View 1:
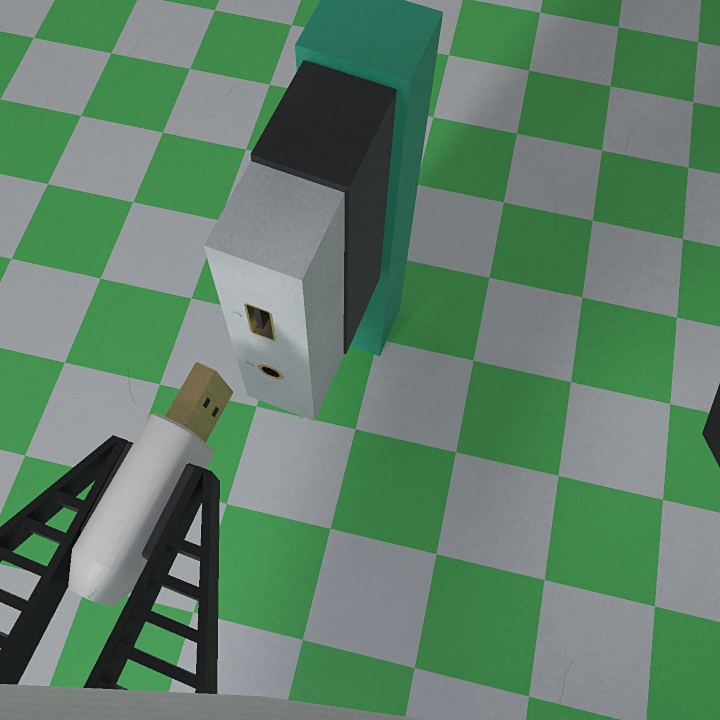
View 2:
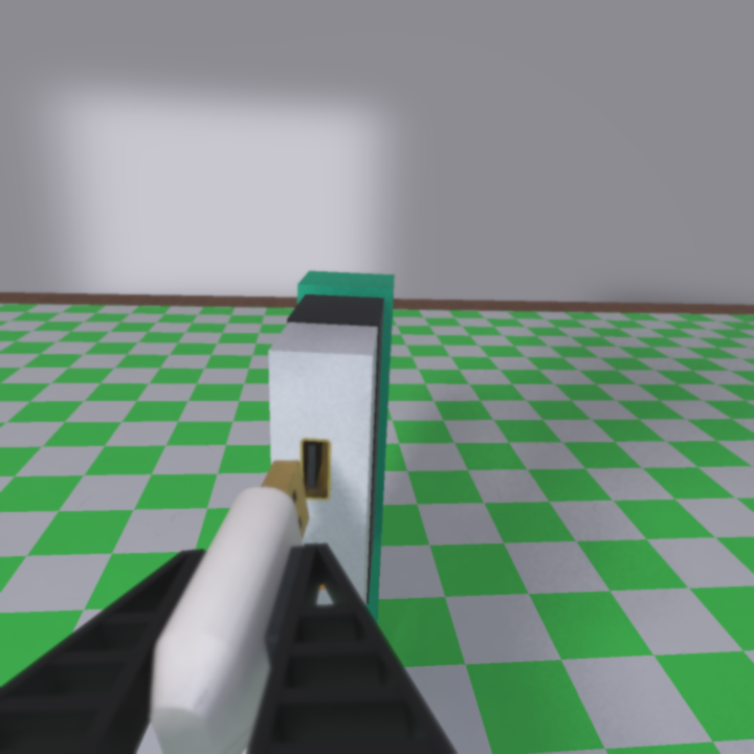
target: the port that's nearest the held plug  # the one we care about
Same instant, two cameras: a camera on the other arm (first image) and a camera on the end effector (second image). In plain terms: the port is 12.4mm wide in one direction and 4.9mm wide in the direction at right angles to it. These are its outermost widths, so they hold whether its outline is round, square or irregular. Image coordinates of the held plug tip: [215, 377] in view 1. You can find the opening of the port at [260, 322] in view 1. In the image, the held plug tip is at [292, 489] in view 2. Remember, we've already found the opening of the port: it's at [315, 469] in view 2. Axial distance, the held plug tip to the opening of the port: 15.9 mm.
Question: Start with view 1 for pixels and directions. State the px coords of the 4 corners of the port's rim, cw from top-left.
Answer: [246, 304], [269, 312], [274, 339], [252, 332]
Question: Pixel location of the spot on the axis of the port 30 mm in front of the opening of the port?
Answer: [195, 453]
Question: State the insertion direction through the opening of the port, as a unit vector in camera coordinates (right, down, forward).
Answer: [0.36, -0.85, 0.39]
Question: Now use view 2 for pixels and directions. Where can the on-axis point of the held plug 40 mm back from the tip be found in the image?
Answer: [202, 704]
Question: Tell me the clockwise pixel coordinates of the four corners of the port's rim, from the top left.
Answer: [302, 440], [328, 441], [327, 498], [303, 496]
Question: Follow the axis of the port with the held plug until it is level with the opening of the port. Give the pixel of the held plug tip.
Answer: [306, 447]
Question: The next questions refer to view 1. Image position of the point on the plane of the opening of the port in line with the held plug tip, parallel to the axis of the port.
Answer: [250, 308]
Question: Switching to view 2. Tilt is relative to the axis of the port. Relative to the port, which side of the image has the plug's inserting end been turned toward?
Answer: Right
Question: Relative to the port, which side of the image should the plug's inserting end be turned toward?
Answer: Left
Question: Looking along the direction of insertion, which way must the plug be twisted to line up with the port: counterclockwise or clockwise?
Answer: clockwise
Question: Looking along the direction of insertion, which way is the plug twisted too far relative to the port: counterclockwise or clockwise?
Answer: counterclockwise
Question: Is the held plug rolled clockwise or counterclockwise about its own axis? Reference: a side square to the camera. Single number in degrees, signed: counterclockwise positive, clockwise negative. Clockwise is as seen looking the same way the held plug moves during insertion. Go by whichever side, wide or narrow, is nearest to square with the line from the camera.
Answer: 27
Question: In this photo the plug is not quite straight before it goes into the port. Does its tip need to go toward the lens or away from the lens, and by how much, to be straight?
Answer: Away from the lens, 6°
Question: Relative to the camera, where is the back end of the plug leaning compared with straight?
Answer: Away from the camera
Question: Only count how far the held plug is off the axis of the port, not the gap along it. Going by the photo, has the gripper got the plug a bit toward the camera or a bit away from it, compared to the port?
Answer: A bit toward the camera, 4 mm.
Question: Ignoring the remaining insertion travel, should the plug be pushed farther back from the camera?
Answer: Yes.
